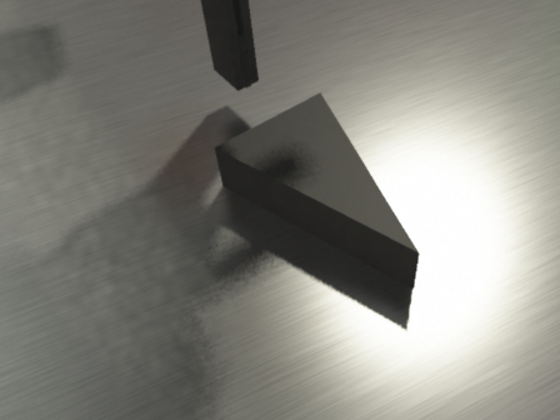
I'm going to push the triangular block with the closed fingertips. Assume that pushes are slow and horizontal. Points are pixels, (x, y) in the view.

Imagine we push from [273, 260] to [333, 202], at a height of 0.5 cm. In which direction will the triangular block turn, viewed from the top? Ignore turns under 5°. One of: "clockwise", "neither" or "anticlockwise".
anticlockwise
